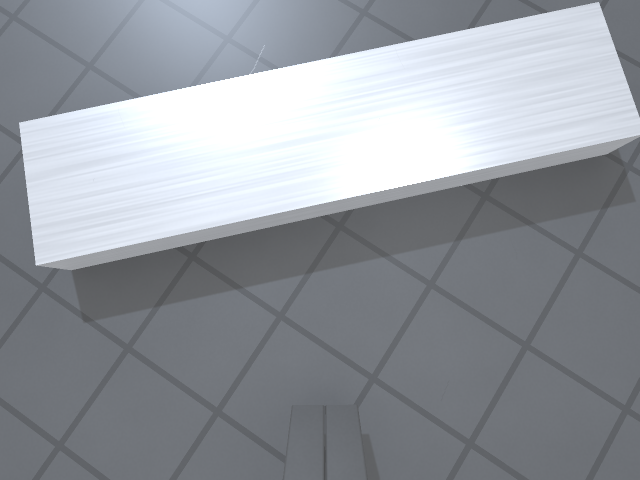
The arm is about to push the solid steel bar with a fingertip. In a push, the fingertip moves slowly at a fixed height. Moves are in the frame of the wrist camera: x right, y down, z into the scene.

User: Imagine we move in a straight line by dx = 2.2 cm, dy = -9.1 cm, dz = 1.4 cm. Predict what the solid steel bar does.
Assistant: It slides, and turns counterclockwise by about 20° (seen from above).
